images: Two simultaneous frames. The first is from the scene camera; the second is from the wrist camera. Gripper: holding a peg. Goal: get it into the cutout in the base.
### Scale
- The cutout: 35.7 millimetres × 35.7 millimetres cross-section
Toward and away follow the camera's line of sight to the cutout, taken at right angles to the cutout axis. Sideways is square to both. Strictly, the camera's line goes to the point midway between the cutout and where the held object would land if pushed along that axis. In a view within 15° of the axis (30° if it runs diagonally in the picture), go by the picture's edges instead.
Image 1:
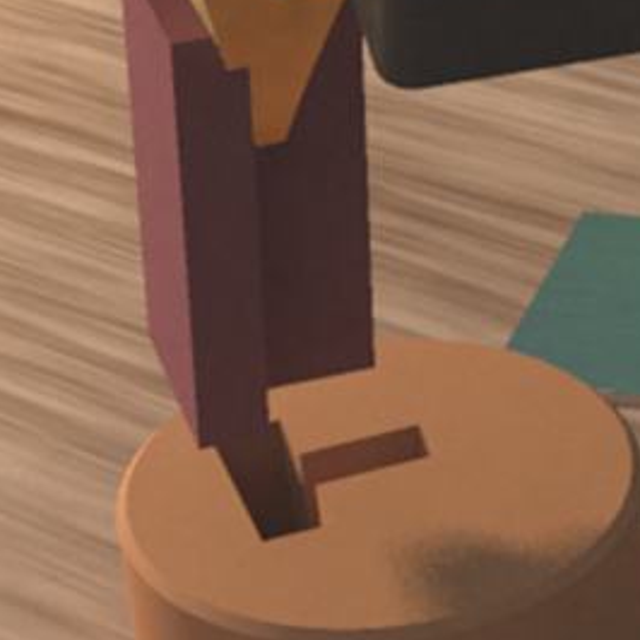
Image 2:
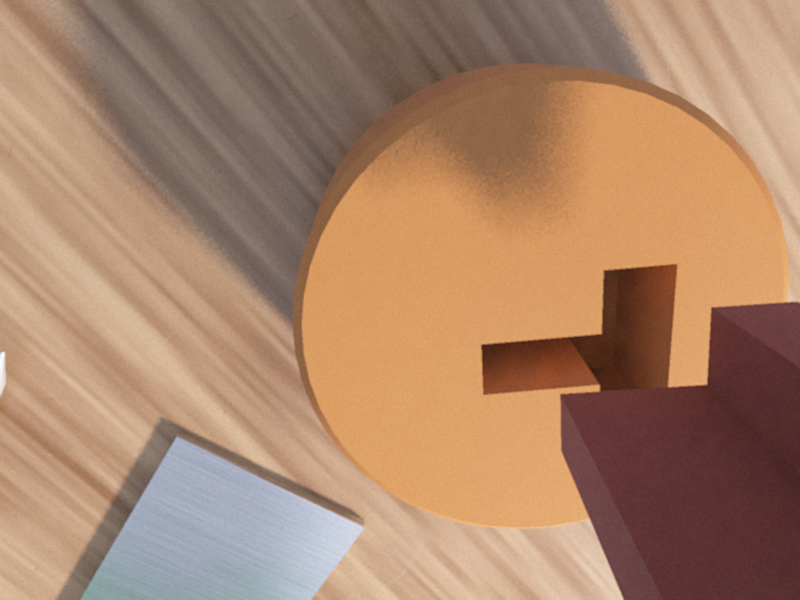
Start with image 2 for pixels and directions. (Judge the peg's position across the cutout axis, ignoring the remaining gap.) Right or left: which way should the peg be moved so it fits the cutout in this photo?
left
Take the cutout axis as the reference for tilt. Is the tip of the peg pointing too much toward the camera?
No
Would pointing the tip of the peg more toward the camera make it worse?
No
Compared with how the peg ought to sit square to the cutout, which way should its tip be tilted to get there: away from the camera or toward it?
Toward it
